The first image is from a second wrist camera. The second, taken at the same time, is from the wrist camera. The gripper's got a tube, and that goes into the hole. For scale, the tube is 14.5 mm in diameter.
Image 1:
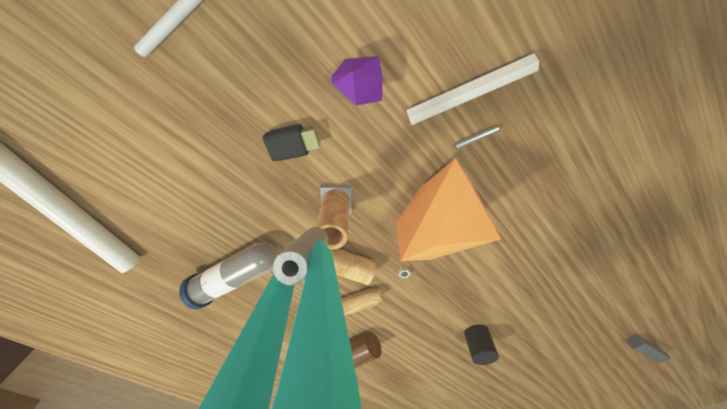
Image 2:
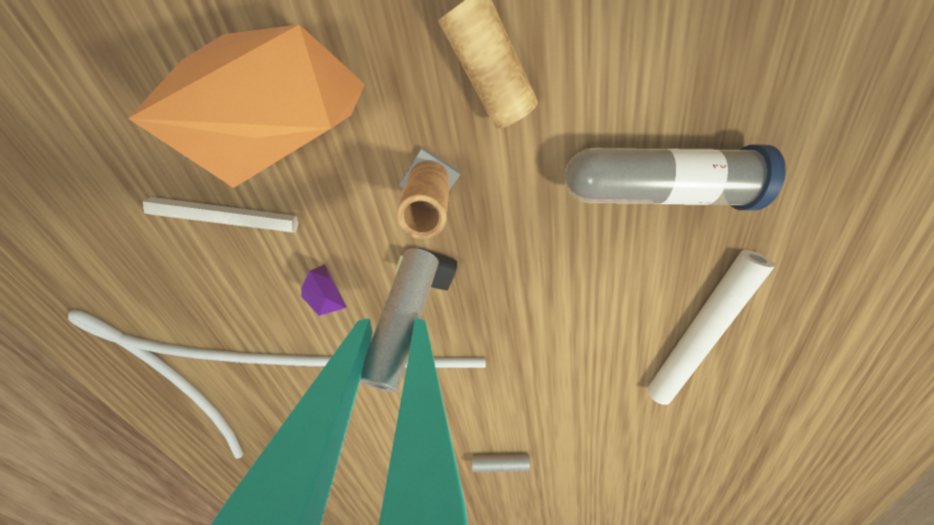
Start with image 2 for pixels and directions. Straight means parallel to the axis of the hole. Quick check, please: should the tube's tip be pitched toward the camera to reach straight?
No
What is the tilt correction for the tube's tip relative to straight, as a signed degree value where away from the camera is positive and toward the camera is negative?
+28°
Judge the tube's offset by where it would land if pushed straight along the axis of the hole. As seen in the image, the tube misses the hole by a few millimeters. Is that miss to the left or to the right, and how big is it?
To the right, 3.3 mm
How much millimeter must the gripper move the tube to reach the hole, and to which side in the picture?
3.3 mm to the left
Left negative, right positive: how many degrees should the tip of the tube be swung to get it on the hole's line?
-7°
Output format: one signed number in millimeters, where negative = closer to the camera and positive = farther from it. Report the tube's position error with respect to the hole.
11.5
